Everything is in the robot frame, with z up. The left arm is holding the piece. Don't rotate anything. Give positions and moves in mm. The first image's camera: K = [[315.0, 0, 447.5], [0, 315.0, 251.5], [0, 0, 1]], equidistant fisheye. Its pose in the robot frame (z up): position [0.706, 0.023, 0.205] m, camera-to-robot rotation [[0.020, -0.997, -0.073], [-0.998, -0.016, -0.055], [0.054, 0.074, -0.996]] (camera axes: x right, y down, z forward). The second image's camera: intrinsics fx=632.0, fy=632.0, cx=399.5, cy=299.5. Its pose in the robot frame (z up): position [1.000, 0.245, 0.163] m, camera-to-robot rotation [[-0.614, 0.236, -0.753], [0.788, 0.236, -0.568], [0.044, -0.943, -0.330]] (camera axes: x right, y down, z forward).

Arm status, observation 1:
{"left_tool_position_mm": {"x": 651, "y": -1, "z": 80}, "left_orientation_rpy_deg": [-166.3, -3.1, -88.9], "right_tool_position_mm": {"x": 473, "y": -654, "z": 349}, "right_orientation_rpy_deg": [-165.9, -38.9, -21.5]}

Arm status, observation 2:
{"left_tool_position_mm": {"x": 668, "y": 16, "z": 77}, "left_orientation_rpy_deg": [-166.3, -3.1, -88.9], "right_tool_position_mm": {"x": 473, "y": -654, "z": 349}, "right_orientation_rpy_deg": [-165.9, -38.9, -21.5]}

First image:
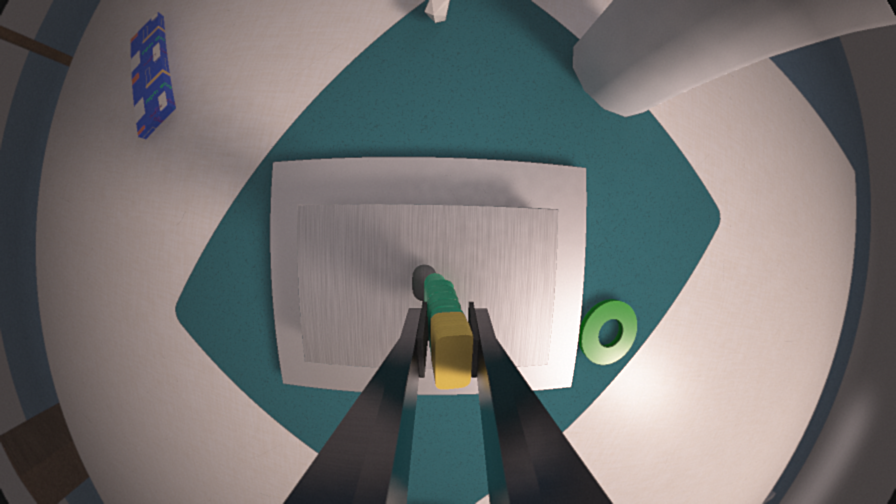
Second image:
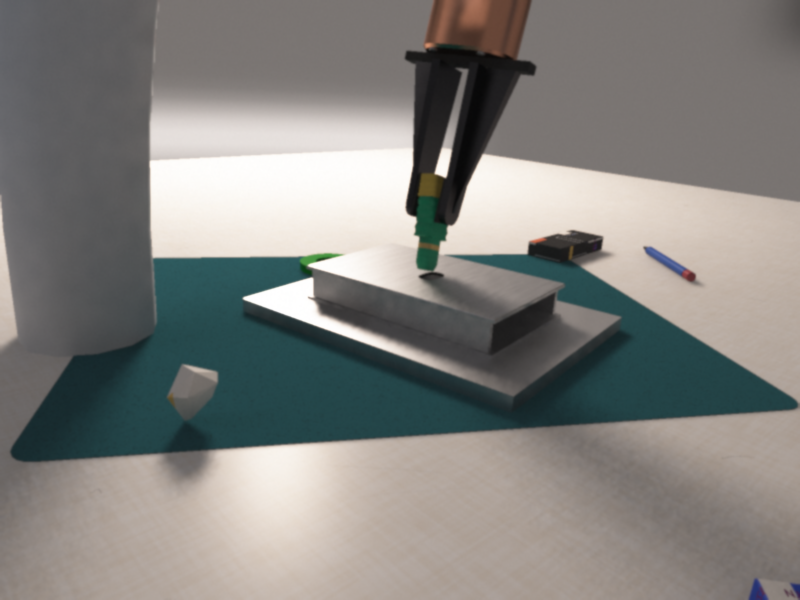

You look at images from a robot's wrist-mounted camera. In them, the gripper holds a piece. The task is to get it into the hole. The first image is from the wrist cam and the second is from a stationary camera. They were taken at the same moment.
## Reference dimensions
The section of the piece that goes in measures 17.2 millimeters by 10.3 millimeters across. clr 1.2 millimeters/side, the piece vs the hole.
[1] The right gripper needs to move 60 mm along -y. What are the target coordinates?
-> {"x": 473, "y": -714, "z": 349}

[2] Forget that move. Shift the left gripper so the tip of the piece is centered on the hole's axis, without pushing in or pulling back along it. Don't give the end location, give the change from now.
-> {"x": 0, "y": 5, "z": 0}

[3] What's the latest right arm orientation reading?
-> [-165.9, -38.9, -21.5]

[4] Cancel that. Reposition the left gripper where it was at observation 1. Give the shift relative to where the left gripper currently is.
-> {"x": -17, "y": -17, "z": 3}
